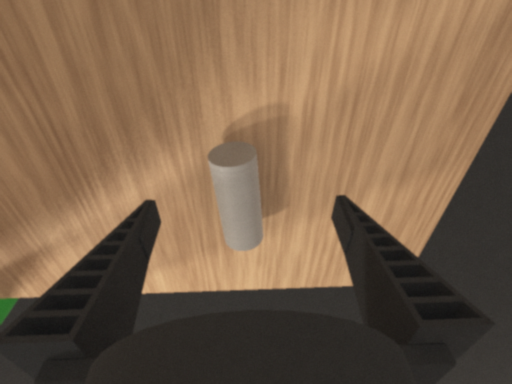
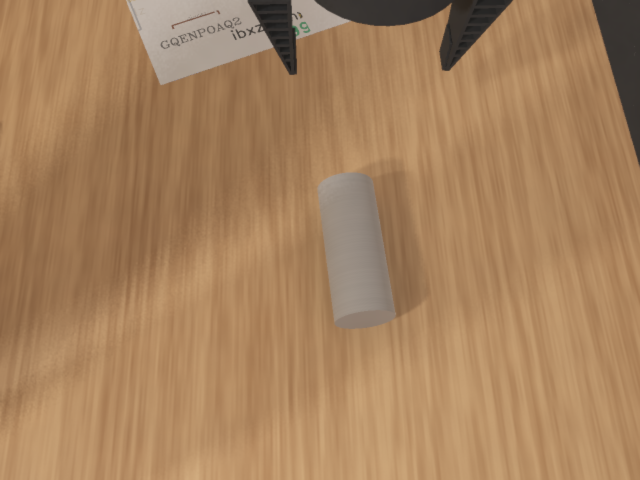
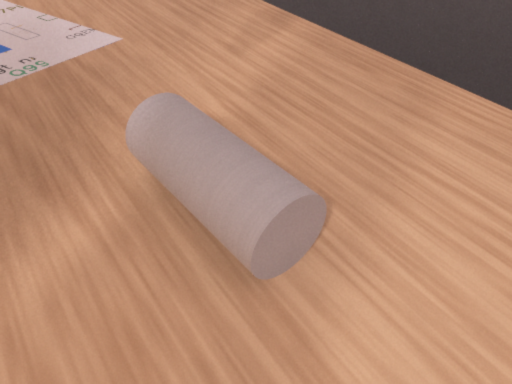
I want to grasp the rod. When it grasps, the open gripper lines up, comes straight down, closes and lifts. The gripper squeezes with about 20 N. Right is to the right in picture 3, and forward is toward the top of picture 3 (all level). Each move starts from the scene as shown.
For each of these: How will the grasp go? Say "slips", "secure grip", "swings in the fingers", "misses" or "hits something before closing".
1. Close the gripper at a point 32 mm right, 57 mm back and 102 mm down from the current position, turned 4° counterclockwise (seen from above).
secure grip
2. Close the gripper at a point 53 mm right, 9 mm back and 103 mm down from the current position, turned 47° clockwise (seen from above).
misses
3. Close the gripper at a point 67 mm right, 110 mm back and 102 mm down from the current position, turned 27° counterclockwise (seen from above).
slips
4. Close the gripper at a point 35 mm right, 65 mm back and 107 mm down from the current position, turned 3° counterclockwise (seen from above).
secure grip
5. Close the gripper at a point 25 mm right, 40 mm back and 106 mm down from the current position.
secure grip
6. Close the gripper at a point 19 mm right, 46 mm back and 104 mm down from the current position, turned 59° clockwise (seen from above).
hits something before closing
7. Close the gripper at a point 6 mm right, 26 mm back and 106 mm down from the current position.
secure grip
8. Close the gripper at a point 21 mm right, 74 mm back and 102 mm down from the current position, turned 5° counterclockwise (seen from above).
secure grip
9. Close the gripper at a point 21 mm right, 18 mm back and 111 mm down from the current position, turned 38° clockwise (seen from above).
slips
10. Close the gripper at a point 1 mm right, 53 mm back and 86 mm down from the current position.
slips
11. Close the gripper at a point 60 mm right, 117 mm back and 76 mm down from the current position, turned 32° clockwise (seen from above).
misses
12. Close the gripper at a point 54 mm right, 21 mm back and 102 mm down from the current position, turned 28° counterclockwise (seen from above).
hits something before closing
